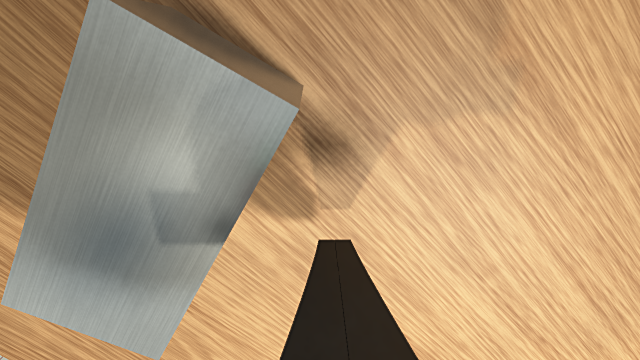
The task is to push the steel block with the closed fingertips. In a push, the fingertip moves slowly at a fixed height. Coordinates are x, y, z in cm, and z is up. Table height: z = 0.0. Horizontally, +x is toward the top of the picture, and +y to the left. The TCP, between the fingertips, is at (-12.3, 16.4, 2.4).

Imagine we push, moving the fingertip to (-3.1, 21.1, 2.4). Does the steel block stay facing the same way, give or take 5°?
No

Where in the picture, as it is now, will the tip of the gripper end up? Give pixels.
(199, 23)

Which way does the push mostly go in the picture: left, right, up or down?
up

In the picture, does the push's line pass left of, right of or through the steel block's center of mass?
Right of it

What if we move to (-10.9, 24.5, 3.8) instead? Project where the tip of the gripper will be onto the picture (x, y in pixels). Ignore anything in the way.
(128, 243)

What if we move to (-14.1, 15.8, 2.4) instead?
(346, 282)

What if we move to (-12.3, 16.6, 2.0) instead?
(328, 246)
